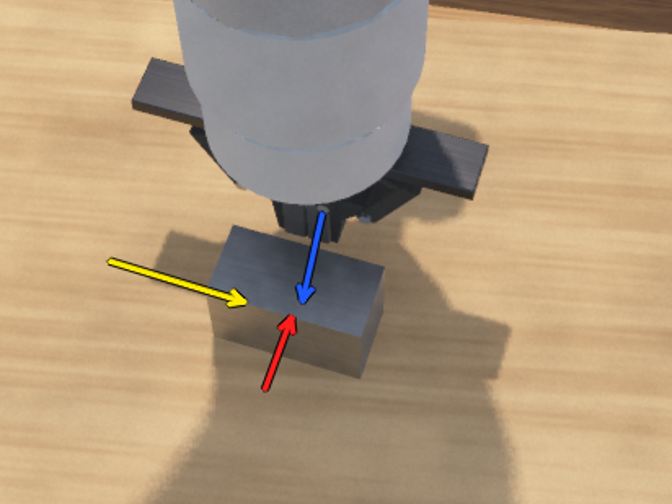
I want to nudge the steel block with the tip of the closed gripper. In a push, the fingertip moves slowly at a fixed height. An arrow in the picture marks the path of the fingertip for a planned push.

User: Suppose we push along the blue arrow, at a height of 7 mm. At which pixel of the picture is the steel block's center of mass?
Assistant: [297, 302]

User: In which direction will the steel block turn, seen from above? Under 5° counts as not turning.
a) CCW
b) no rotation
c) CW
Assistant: b
